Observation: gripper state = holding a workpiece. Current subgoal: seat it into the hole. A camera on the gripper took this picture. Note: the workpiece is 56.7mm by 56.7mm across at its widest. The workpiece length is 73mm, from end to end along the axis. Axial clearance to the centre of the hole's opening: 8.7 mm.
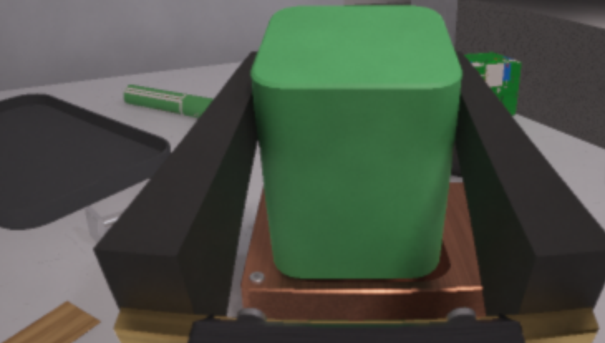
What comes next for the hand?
Tilt the workpiece's rear end 13° further from the camera, pivoting on its leading end. Turn it 3° anticlockwise, as seen from its rear end. Shift the workpiece 3 mm to the right and 5 mm further from the camera. Then slide it straight in.
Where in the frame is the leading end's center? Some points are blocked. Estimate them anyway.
(356, 222)
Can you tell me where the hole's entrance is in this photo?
(362, 235)
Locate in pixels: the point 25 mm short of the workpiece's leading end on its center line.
(356, 168)
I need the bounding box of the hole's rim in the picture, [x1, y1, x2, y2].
[277, 197, 456, 281]
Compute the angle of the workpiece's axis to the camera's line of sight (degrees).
47°
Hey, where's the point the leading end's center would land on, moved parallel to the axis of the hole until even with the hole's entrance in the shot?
(355, 242)
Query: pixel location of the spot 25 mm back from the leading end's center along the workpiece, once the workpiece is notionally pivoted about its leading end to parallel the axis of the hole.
(358, 160)
